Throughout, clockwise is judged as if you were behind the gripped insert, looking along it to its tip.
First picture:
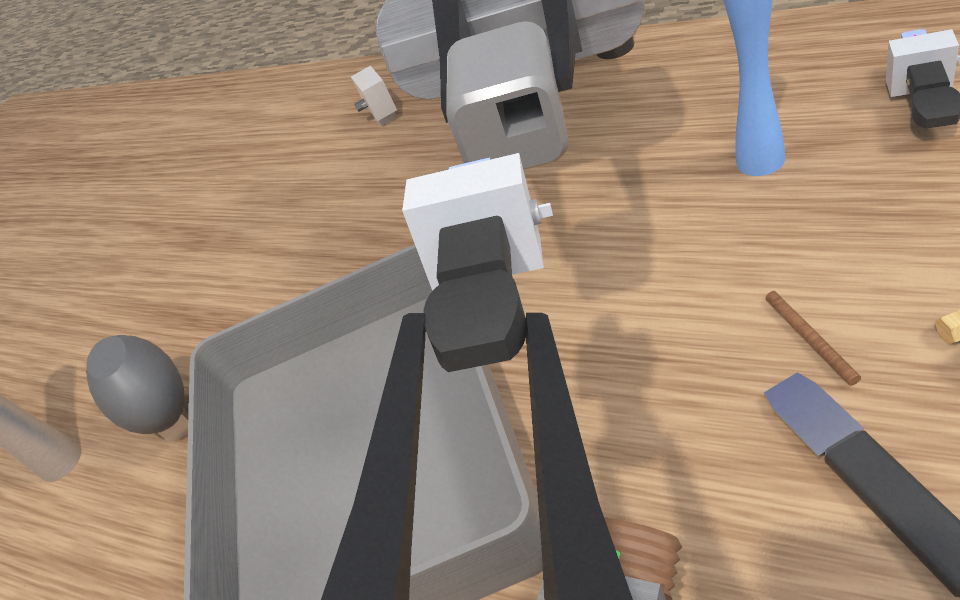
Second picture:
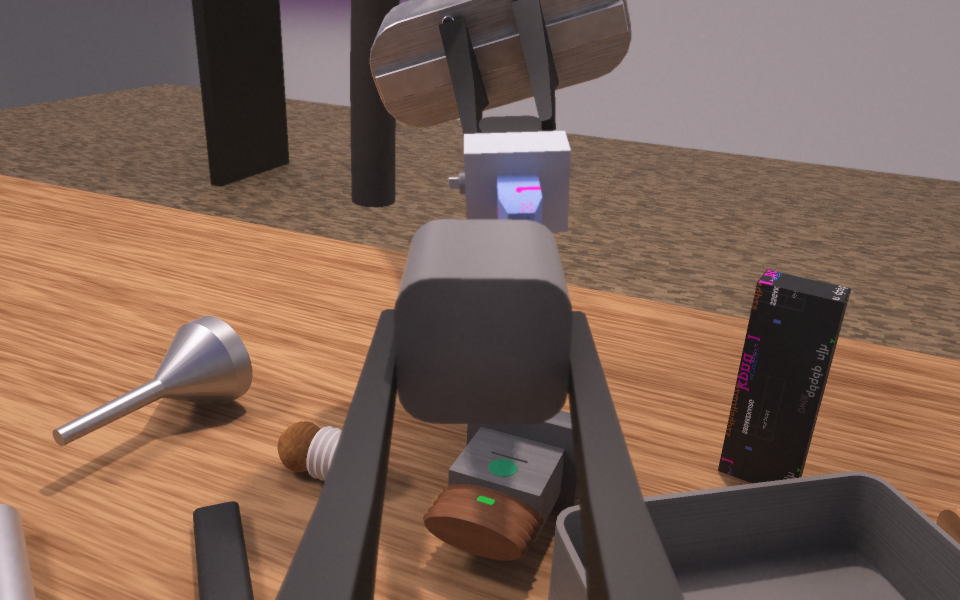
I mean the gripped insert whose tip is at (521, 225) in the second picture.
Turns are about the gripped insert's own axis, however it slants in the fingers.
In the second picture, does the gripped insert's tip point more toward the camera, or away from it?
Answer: Toward
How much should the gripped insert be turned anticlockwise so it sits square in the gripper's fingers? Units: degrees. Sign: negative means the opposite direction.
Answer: -15
